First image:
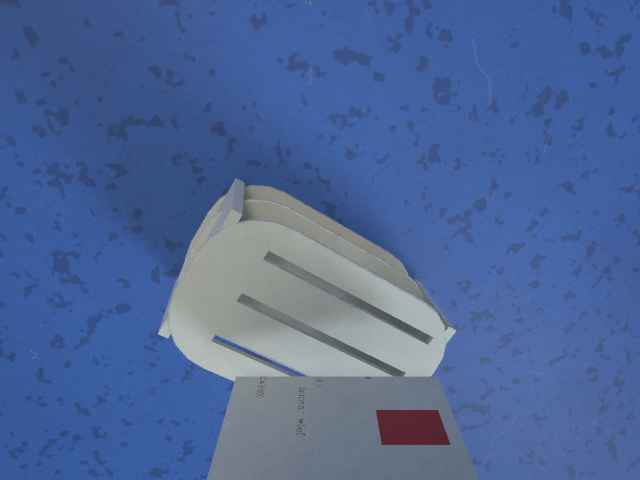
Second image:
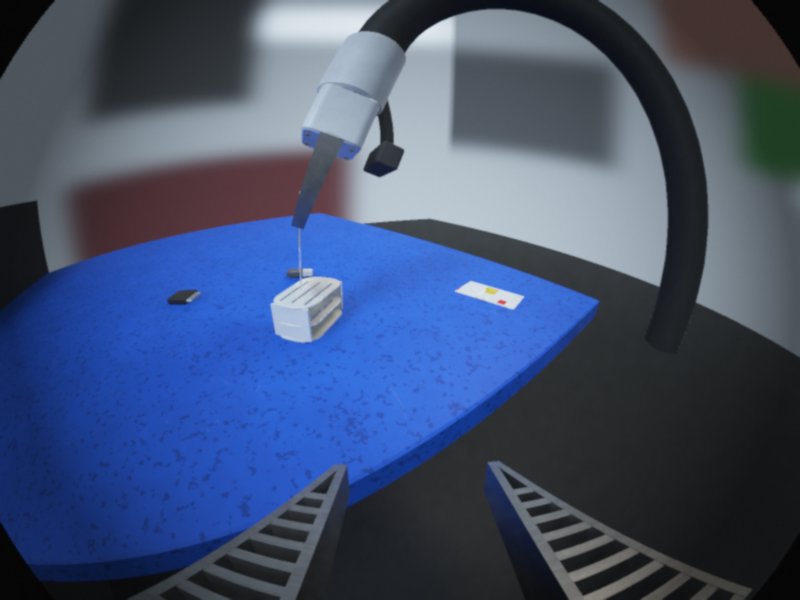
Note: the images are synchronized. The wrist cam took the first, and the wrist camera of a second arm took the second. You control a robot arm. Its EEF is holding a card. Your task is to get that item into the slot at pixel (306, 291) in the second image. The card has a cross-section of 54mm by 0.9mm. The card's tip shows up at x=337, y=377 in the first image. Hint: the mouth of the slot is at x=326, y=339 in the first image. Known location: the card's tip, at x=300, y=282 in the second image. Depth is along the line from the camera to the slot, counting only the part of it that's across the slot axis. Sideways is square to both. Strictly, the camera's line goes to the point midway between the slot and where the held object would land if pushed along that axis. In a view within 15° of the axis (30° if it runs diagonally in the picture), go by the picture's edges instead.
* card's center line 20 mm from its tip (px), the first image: x=340, y=429
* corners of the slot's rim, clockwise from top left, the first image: x=241, y=293, x=406, y=372, x=400, y=379, x=236, y=301
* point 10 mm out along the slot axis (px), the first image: x=331, y=360
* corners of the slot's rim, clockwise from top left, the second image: x=290, y=302, x=318, y=282, x=321, y=282, x=293, y=303
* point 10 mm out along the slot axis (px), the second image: x=306, y=282
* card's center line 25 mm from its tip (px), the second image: x=300, y=257
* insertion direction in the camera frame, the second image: [-0.04, 0.91, 0.41]
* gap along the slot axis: 10.5 mm
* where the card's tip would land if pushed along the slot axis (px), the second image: x=301, y=292
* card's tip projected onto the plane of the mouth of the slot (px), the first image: x=331, y=354
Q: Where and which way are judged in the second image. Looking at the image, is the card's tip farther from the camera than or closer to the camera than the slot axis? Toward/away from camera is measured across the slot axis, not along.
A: closer
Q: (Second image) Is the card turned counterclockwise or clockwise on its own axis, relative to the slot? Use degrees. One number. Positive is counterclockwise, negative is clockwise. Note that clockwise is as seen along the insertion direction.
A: 32
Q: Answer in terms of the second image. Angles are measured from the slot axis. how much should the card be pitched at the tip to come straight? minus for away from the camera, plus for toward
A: -7°
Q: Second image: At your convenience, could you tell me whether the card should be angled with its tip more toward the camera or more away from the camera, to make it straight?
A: Away
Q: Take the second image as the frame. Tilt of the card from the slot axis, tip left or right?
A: left
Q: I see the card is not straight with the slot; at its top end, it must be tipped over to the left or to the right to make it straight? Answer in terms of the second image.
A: It must be tipped to the left.
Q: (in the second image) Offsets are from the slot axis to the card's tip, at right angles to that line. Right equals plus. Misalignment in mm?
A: -5.2 mm
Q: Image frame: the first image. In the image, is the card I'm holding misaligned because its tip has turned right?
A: Yes
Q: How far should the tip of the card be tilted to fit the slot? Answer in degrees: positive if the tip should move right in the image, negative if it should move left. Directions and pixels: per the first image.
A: -7°
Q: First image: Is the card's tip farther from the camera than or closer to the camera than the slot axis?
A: farther
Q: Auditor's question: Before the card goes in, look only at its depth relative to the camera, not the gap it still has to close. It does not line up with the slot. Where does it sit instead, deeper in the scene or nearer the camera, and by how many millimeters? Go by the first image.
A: Deeper in the scene, 5.4 mm
